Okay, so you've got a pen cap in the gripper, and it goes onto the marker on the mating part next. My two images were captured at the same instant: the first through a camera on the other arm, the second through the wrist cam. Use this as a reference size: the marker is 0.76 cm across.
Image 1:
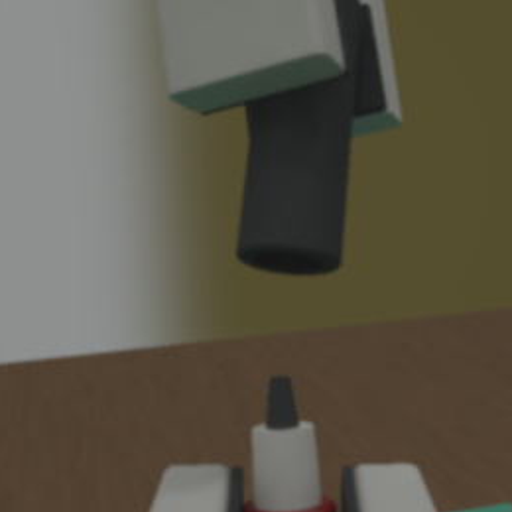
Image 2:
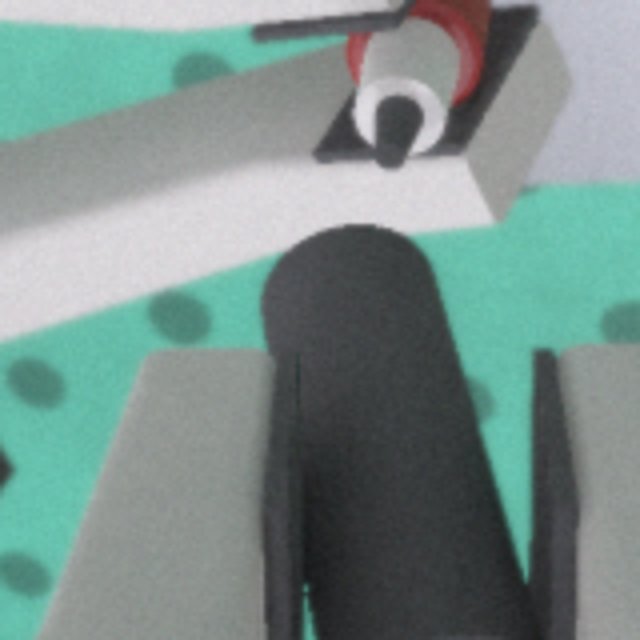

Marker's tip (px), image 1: (279, 377)
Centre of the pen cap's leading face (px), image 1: (288, 262)
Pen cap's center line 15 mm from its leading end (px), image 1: (300, 138)
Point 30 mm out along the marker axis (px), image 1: (263, 113)
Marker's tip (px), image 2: (390, 157)
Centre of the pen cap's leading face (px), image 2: (348, 293)
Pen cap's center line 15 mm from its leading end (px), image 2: (386, 459)
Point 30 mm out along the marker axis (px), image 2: (322, 448)
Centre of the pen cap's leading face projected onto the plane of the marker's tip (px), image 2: (374, 184)
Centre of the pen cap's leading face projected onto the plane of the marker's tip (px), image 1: (295, 378)
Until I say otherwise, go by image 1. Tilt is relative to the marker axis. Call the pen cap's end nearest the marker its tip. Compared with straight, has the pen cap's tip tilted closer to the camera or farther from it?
Closer to the camera.
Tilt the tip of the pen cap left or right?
Right
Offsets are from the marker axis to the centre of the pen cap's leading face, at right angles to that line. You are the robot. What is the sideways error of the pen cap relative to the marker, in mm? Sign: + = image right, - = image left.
+2 mm
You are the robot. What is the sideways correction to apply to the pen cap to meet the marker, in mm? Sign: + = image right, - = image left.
-2 mm
